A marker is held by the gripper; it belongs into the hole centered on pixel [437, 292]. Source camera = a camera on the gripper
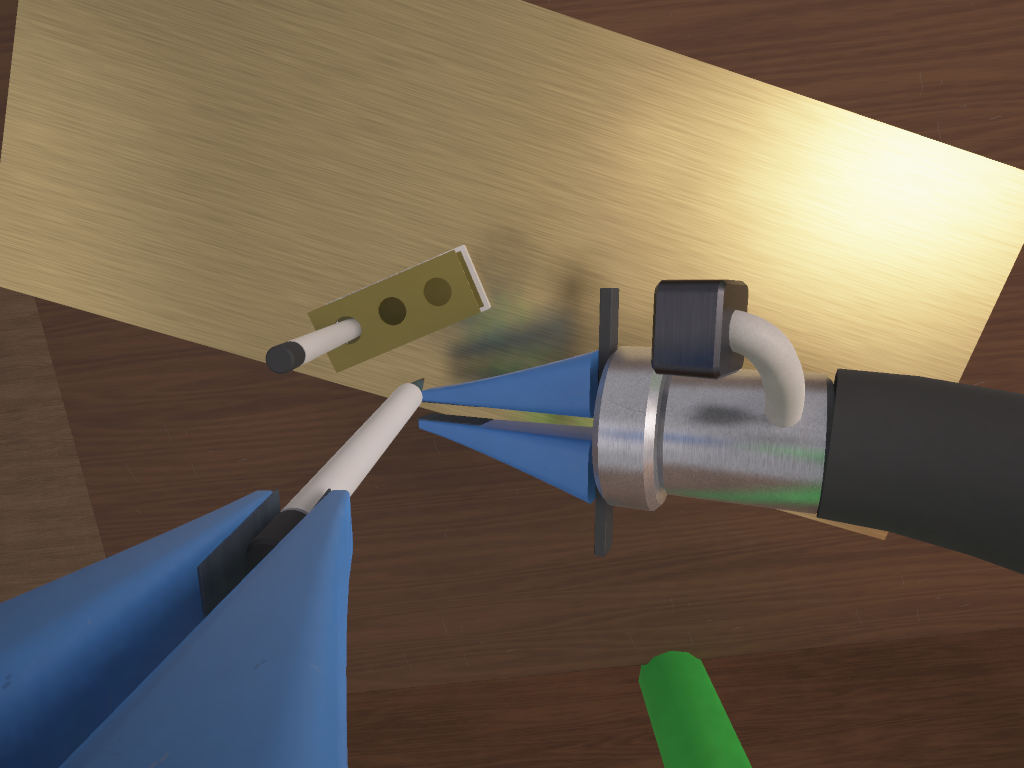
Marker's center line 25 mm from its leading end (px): (408, 396)
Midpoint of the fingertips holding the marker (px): (306, 518)
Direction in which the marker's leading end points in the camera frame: [0.10, -0.29, 0.95]
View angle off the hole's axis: 7°
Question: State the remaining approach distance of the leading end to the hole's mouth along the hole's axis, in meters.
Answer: Hard to tell from nearly end-on: probably 0.0450 to 0.0800 m. A side view would help.
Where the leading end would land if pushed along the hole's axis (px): (439, 356)
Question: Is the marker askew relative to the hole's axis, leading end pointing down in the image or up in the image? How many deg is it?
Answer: 5° up
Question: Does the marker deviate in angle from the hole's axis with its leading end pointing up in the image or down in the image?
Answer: Up
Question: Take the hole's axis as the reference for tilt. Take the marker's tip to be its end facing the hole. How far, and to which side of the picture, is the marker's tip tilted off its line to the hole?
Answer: 6° to the right
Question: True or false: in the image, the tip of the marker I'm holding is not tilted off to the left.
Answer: True
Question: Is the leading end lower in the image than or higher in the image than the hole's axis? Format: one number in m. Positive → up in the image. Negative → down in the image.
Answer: -0.0359
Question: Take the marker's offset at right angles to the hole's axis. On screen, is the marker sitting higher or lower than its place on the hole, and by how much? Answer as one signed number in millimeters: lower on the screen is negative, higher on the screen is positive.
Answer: -35.9 mm
